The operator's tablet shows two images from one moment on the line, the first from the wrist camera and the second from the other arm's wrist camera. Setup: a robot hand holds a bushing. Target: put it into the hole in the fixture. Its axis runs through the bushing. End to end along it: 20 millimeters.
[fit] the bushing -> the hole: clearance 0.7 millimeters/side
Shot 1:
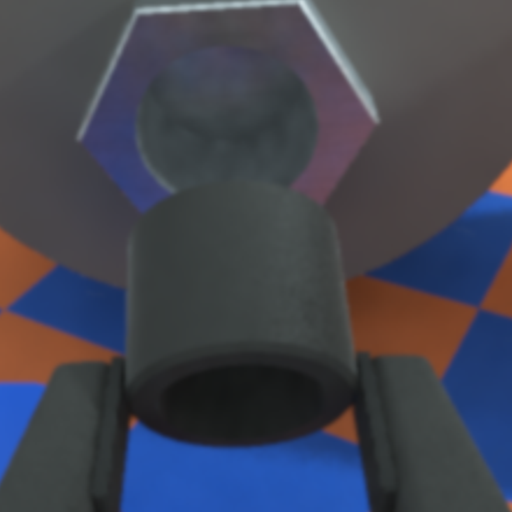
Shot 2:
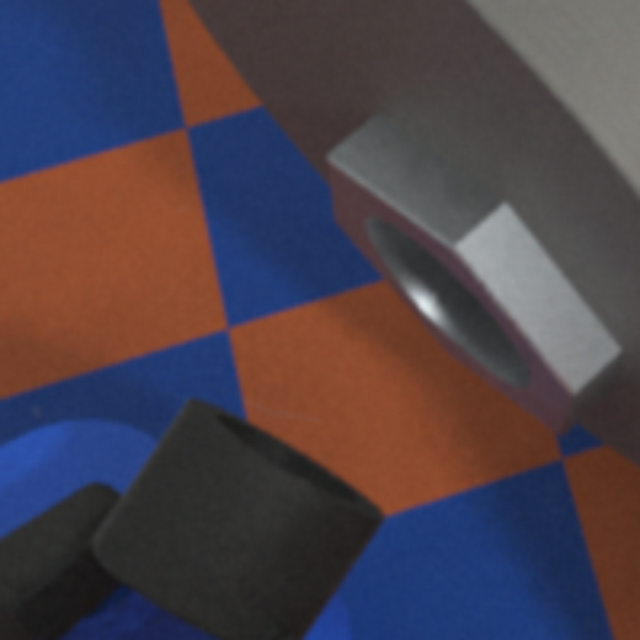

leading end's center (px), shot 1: (232, 246)
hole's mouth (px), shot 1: (226, 132)
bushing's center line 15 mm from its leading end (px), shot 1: (239, 362)
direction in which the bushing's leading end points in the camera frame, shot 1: [-0.03, -0.81, 0.59]
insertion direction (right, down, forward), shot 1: [0.01, -0.57, 0.82]
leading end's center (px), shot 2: (289, 459)
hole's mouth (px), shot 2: (449, 305)
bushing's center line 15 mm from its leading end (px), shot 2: (216, 567)
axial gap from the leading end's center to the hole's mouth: 26 mm
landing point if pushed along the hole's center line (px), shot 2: (456, 313)
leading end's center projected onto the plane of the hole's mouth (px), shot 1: (230, 140)

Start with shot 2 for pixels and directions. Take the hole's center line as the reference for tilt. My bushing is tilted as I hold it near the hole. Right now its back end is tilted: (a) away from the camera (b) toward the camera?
a

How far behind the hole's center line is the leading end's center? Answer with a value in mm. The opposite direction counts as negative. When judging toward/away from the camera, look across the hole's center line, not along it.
+1

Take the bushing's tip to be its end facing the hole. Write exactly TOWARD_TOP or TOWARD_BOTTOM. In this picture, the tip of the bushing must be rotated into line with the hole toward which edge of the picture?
TOWARD_BOTTOM

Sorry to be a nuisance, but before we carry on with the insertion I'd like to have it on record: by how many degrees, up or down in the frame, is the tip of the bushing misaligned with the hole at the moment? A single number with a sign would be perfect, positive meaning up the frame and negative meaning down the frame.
+14°

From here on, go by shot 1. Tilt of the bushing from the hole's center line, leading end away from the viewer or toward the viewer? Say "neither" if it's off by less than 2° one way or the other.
toward

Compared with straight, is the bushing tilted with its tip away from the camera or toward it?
It's tilted with its tip toward the camera.

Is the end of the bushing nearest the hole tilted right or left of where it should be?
left
